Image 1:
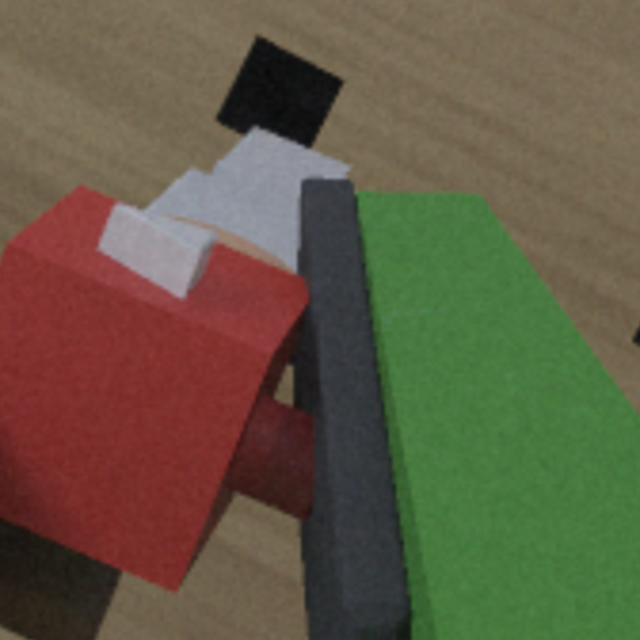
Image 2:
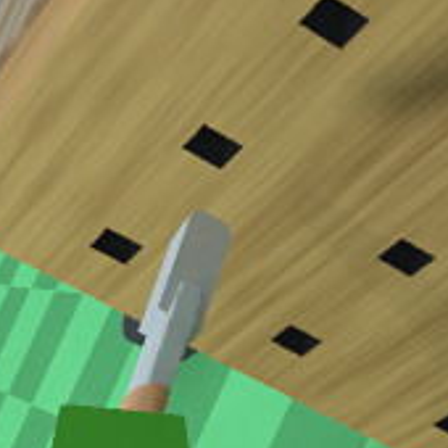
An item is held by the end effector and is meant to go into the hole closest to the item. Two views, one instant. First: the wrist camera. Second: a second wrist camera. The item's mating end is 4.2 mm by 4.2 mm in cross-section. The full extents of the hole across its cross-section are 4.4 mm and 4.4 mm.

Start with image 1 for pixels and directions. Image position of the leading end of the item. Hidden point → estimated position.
x=289, y=187

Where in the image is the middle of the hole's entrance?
x=279, y=100

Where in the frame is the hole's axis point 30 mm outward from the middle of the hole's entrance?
x=123, y=246

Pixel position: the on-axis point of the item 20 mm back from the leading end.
x=218, y=270

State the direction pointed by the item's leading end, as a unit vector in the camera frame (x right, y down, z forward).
[0.18, -0.09, 0.98]

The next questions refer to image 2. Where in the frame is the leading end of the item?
x=207, y=223

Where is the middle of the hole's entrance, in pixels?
x=212, y=147

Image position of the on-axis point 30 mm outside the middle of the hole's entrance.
x=142, y=408

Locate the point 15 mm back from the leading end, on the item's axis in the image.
x=162, y=350

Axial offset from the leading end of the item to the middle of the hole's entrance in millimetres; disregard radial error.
11.1 mm

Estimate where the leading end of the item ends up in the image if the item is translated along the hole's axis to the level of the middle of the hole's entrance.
x=230, y=132

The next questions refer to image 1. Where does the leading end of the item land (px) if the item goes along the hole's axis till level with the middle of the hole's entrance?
x=335, y=138

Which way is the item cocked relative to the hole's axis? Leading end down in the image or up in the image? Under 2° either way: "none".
down

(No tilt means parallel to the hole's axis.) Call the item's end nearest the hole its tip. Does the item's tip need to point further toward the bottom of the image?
No

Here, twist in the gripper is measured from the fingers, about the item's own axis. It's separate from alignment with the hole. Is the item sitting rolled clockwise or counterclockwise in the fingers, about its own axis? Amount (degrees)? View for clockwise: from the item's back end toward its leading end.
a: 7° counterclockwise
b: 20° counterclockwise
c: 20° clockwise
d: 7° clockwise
c

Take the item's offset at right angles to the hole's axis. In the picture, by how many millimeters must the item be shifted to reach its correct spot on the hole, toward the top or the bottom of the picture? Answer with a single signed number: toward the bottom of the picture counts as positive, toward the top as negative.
-1.6 mm

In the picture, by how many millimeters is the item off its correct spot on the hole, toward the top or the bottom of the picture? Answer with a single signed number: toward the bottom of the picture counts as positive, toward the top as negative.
+1.6 mm

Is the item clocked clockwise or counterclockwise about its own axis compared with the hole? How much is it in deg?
5° counterclockwise

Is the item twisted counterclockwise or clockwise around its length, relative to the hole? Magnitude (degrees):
5° counterclockwise

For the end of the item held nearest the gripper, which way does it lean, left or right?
right
